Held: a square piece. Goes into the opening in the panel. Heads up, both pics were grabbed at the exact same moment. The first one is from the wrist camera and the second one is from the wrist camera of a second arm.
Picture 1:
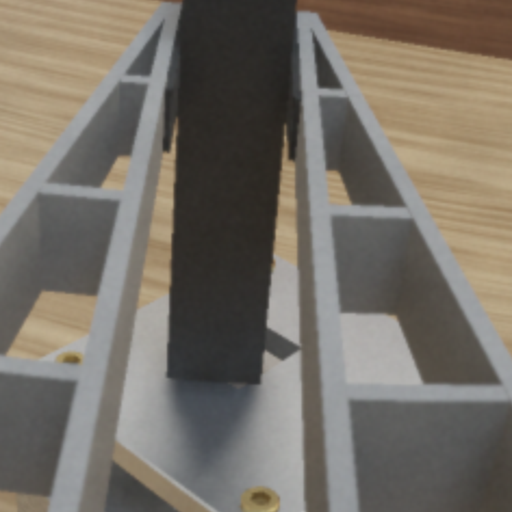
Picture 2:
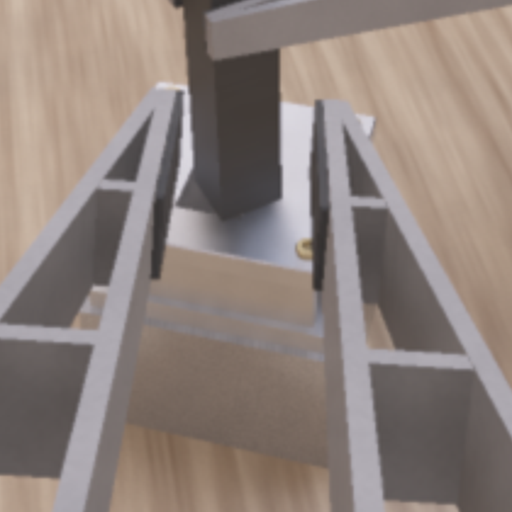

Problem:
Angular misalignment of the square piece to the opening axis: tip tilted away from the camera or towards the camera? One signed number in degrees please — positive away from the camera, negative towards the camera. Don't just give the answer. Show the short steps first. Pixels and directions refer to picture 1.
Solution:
If it were straight, the square piece would be seen about 50° from end-on
It's seen about 50° from end-on
Its upper end leans 50 - 50 = 0°
Answer: 0

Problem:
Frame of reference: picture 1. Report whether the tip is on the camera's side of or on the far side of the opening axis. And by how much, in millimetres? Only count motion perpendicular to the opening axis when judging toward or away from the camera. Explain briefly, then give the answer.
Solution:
Picture 1: tip at [215, 352], opening at [236, 346]
Picture 2: tip at [237, 189], opening at [217, 189]
Let g be the gap along the axis, d the offset away from picture 1's camera, and s the offset to the right in picture 1
s ≈ -3.4 mm
In picture 1 it looks -1.3 mm out along the axis: 0.77 g + 0.64 d + 0.01 s = -1.3
In picture 2 it looks 4.6 mm across the axis (right is positive): -0.93 d - 0.38 s = 4.6
Solving: g = 1.3 mm, d = -3.6 mm
Answer: camera's side, 3.6 mm
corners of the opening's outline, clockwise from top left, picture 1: [170, 343], [235, 307], [302, 348], [238, 389]
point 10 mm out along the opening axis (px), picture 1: [240, 300]
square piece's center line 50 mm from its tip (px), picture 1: [233, 86]
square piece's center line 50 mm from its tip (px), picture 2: [230, 12]
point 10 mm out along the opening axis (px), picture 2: [215, 156]
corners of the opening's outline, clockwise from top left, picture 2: [195, 160], [260, 171], [241, 219], [173, 207]
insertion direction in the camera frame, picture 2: [0.02, 0.83, 0.55]
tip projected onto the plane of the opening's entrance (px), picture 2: [238, 193]
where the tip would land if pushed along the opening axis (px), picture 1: [215, 358]

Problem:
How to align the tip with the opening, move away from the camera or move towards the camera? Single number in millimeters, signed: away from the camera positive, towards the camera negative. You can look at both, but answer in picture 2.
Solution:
1.8

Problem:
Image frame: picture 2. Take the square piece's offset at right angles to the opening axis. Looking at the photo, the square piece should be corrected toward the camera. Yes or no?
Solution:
No

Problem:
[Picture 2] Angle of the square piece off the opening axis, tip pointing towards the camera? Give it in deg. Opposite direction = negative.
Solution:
0

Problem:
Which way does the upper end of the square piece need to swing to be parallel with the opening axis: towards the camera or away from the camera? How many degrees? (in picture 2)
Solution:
0°
